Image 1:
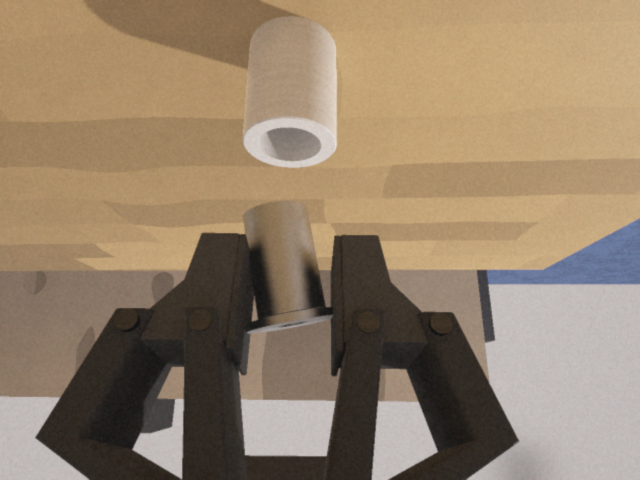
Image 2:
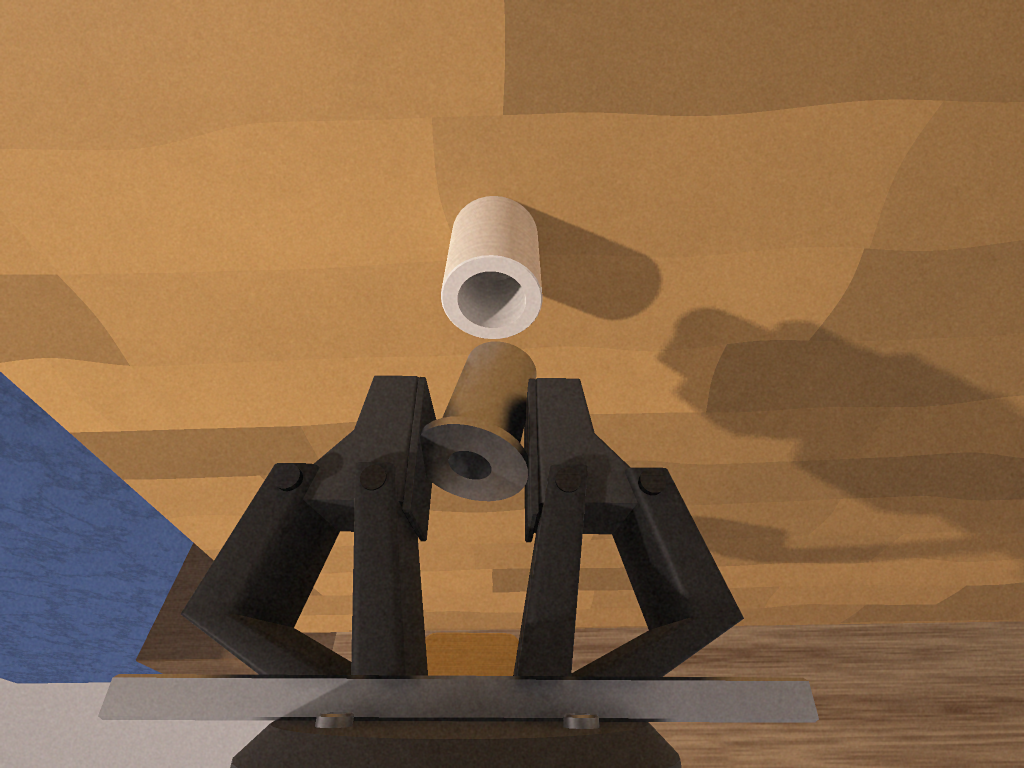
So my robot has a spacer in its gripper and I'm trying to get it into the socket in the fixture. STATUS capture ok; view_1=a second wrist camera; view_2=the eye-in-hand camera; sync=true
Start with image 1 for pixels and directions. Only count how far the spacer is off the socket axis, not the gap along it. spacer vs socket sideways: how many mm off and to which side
3 mm, left

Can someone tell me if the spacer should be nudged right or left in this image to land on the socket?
It should be nudged right.

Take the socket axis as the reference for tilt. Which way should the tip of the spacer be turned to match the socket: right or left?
Right

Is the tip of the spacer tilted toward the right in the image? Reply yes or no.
no

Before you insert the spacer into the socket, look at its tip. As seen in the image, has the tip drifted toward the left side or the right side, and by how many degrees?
The left side, 11 degrees

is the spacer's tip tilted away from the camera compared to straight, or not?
no

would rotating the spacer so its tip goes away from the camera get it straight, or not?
yes

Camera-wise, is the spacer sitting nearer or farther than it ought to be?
nearer

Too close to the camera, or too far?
Too close.
